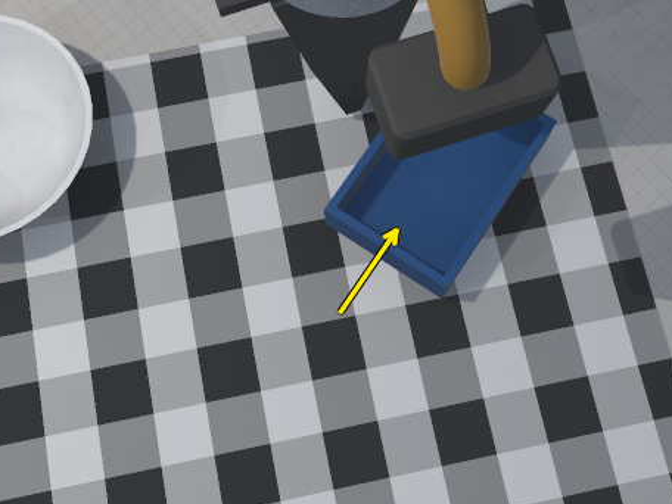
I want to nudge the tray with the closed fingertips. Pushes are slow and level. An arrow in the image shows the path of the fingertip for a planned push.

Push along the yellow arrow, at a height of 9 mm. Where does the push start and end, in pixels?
From (340, 311) to (396, 230)

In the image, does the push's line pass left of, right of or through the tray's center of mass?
Through it

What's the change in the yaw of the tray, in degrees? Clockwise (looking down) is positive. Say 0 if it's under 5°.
0
